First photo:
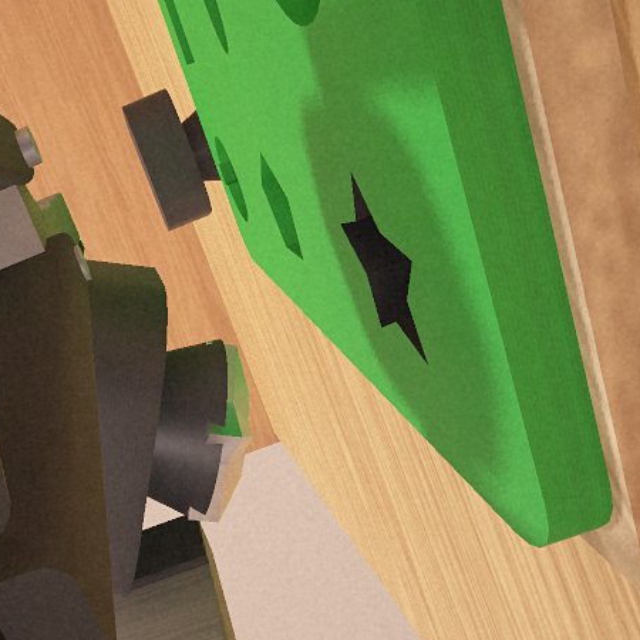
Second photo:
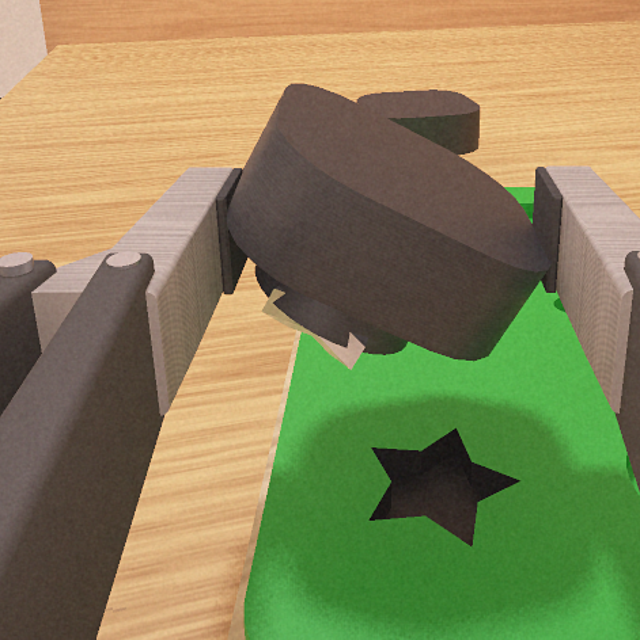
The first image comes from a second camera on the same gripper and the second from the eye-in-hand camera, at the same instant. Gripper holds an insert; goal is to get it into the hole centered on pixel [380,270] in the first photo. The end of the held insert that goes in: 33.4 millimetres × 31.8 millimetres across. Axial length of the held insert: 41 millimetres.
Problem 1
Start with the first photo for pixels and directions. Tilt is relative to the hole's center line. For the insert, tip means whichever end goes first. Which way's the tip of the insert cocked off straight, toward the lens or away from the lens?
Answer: Away

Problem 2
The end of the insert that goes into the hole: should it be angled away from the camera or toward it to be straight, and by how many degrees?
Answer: Toward the camera, 12°

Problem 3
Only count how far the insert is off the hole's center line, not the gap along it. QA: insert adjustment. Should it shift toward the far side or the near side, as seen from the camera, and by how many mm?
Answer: Near side, 20 mm

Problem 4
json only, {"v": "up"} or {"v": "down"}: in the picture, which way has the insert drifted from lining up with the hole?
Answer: {"v": "down"}

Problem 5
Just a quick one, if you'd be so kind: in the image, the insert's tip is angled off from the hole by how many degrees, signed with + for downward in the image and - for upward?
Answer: +27°

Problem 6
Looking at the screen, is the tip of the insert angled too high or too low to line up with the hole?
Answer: Too low
